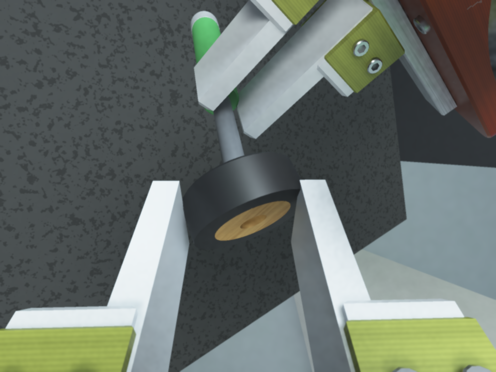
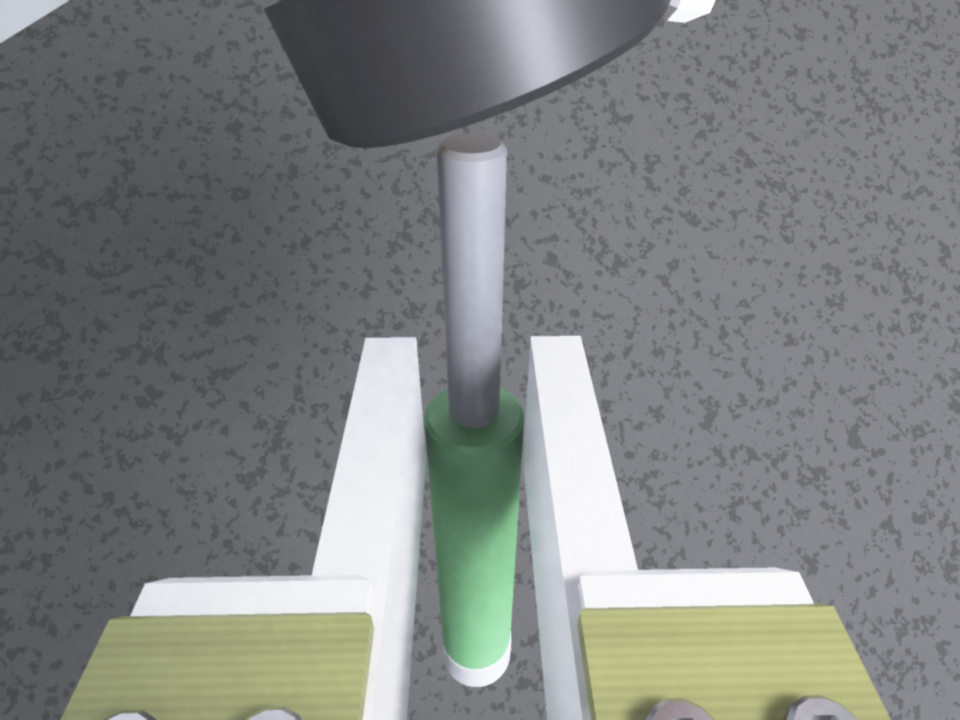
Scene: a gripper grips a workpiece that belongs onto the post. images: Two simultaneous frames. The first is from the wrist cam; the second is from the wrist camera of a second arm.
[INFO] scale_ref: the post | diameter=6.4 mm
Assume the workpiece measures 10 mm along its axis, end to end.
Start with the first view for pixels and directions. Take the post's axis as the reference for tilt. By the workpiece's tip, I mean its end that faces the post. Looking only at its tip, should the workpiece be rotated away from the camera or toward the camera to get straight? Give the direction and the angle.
Away from the camera, 17°
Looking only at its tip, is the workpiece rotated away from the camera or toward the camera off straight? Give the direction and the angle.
Toward the camera, 17°
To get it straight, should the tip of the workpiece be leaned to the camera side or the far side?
Lean it 17° to the far side.
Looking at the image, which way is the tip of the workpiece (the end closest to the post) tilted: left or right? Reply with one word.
left
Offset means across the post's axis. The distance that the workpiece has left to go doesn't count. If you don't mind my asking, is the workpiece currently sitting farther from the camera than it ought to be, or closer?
closer
